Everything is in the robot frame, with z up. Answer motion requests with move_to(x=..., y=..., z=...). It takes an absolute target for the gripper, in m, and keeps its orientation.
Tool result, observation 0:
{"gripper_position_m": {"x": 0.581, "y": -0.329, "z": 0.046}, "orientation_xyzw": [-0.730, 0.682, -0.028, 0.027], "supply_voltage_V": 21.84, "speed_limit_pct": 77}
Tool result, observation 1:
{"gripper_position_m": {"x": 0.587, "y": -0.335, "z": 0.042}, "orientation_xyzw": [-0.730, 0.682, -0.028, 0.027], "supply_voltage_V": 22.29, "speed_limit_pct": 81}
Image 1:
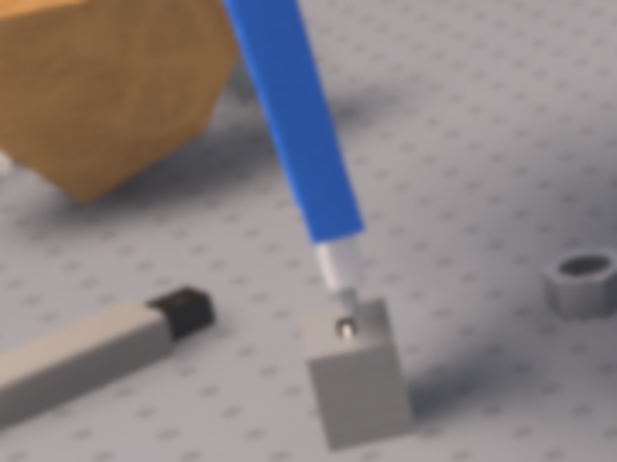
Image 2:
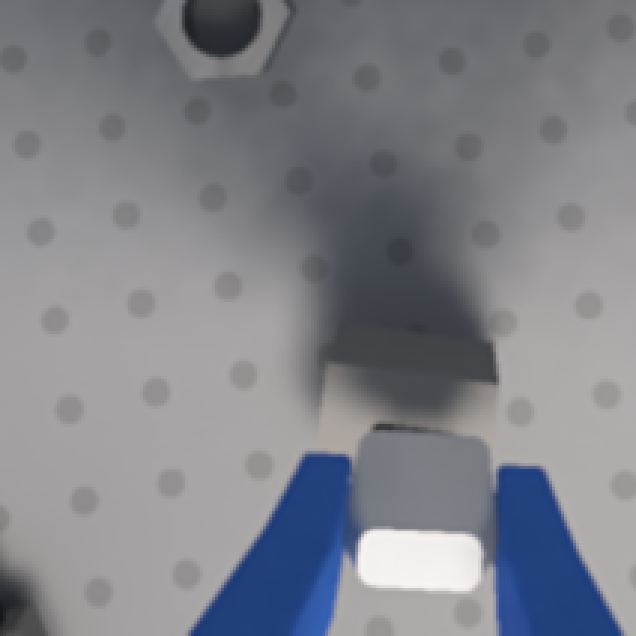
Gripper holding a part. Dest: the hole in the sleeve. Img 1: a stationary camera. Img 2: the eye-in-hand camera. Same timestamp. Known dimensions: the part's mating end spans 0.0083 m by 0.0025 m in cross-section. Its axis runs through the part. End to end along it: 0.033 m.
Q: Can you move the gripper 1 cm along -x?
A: move_to(x=0.577, y=-0.335, z=0.042)

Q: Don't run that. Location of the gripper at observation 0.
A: {"x": 0.581, "y": -0.329, "z": 0.046}
